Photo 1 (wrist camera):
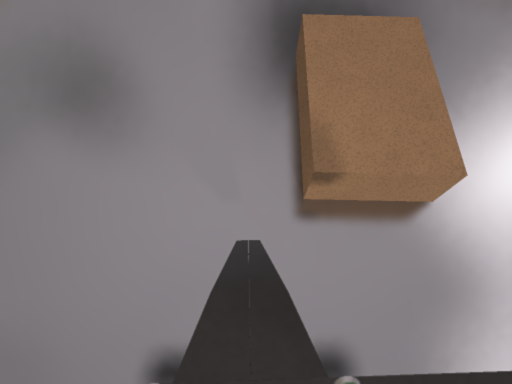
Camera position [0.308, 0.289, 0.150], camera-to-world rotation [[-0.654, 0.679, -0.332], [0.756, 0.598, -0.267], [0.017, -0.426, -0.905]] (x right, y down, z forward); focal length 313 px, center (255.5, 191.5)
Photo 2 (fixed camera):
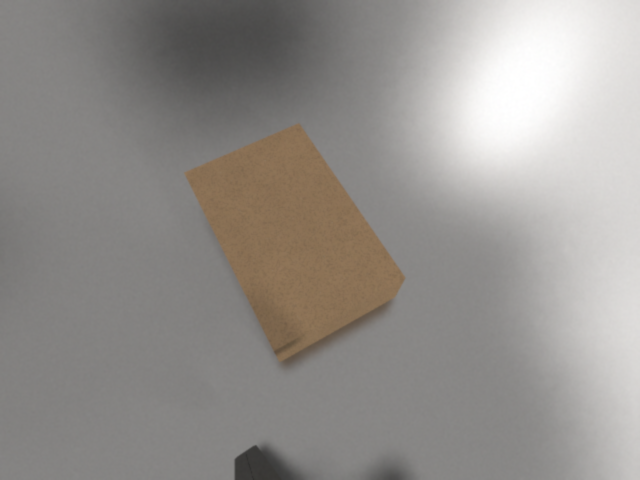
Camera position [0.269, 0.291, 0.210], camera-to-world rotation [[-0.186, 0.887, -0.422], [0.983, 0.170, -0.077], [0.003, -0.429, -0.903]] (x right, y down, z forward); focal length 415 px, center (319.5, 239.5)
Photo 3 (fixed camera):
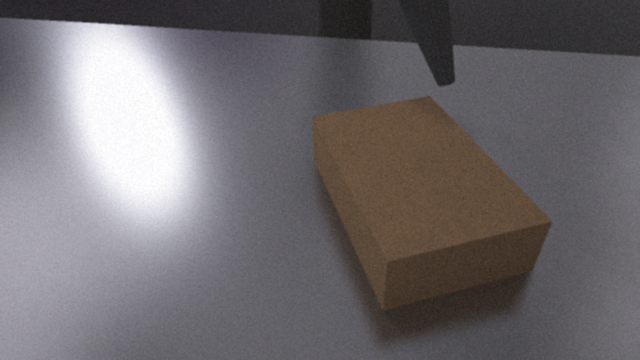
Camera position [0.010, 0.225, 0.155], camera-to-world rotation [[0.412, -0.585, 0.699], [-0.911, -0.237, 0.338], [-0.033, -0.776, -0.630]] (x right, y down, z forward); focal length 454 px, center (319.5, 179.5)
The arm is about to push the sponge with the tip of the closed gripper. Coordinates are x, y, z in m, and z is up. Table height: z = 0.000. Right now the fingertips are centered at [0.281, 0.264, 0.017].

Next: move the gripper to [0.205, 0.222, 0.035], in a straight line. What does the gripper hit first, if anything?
Nothing

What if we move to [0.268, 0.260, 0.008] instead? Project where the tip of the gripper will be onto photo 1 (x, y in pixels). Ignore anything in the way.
[260, 224]

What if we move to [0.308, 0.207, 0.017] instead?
[115, 207]

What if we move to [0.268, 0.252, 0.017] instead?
[247, 207]

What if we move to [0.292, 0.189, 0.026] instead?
[109, 152]
